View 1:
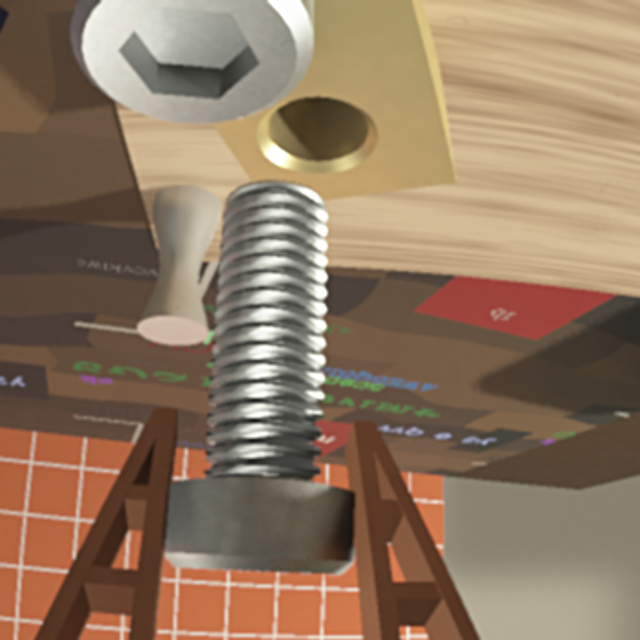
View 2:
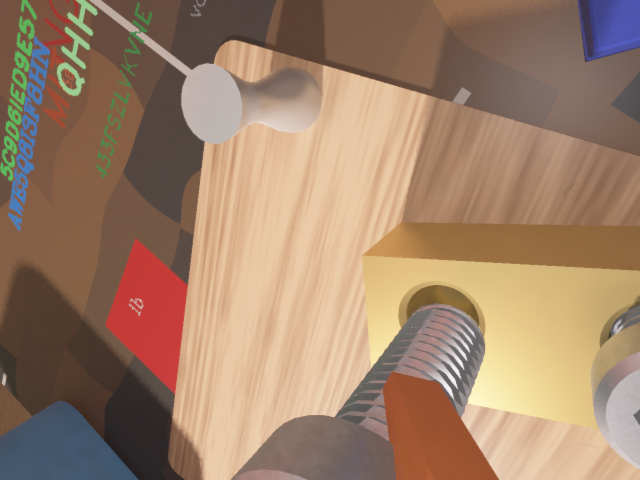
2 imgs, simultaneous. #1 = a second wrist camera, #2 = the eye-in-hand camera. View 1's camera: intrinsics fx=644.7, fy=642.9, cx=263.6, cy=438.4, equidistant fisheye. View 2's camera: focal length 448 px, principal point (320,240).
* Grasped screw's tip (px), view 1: (275,206)
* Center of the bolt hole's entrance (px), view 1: (317,137)
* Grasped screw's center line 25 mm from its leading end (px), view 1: (269,326)
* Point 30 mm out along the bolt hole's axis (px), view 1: (316,256)
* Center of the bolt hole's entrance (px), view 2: (439,321)
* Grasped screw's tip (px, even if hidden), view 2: (444,339)
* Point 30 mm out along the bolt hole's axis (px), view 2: (411,377)
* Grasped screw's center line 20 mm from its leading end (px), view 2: (420,383)
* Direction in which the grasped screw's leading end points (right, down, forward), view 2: [0.49, -0.27, 0.83]
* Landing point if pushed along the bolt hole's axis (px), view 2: (461,303)
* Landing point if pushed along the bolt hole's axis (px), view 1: (279,125)

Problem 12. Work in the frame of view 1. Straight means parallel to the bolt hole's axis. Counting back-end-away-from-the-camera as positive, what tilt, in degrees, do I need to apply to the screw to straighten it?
-2.1 degrees

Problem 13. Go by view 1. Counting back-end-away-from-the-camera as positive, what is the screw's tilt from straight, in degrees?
2.1 degrees

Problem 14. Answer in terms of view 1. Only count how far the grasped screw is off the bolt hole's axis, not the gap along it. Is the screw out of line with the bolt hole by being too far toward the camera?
Yes

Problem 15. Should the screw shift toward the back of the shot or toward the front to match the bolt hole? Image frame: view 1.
Toward the back

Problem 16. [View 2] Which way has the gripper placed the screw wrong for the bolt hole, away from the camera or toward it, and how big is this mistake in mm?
Toward the camera, 8.3 mm.

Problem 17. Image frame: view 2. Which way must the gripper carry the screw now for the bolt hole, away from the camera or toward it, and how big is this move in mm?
Away from the camera, 8.3 mm.

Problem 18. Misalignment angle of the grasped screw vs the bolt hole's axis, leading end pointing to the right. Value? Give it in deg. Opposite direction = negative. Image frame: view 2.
2.1
